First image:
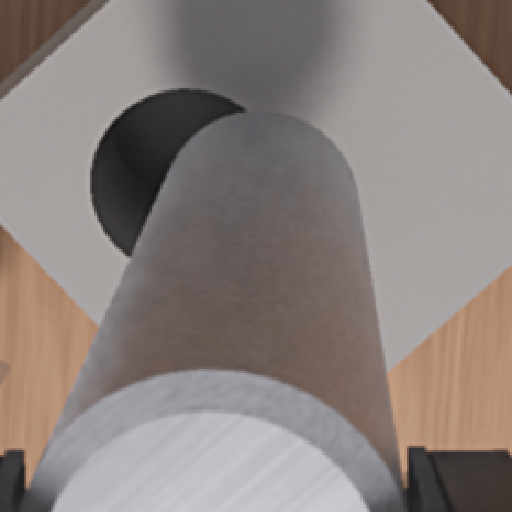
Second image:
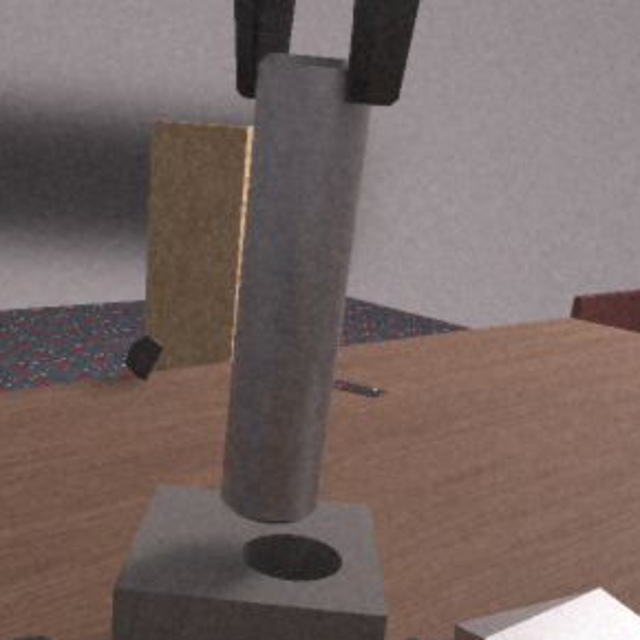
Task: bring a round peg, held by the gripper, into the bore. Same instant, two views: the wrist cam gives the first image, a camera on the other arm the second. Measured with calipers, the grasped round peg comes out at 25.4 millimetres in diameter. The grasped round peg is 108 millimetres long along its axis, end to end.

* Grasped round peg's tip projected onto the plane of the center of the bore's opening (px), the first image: (258, 185)
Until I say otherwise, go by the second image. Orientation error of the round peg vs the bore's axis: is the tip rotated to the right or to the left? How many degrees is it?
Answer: Left, 1°
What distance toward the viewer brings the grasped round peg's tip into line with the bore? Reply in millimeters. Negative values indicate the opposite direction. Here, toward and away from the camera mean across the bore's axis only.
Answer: 6.9
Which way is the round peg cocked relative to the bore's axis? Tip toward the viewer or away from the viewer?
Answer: Away
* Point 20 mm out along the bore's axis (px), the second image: (298, 484)
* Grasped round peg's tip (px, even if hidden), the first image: (261, 205)
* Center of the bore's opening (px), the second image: (291, 556)
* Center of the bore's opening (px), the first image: (185, 183)
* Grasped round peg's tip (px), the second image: (268, 504)
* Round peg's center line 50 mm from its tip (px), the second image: (289, 318)
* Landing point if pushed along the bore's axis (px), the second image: (264, 541)
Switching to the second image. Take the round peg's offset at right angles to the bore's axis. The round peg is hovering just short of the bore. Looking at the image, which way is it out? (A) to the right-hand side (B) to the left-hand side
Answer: B
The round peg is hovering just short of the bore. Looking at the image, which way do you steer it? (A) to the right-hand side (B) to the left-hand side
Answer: A
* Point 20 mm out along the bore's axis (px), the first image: (182, 221)
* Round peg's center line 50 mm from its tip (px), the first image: (246, 314)
